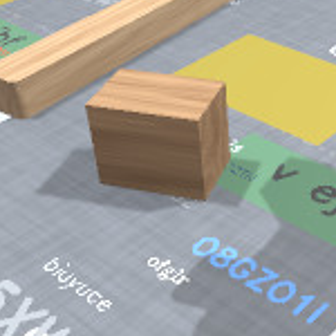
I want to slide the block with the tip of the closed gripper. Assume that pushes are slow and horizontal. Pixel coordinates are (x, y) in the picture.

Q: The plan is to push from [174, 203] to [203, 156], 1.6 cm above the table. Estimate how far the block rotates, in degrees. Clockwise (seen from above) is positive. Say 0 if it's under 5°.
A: -29
